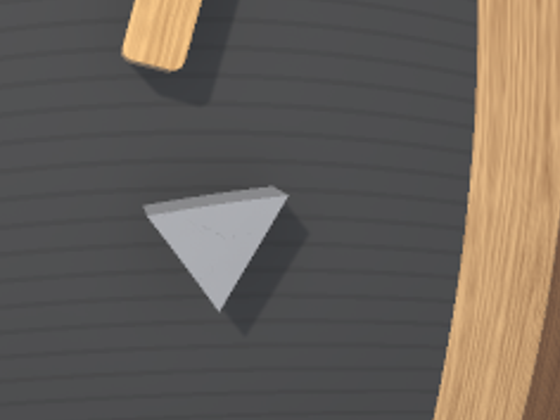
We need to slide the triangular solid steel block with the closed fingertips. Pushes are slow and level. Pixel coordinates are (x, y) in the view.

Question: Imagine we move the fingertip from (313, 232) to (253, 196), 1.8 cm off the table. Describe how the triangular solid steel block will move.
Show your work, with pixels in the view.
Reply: In the view, it goes mostly left.
The center of mass is at (213, 234). Projected to the push's height, it's at (216, 237).
The push's line passes above the center of mass.
Pushing left, above the center of mass, turns it counterclockwise.
Answer: It slides, and turns counterclockwise by about 30° (seen from above).
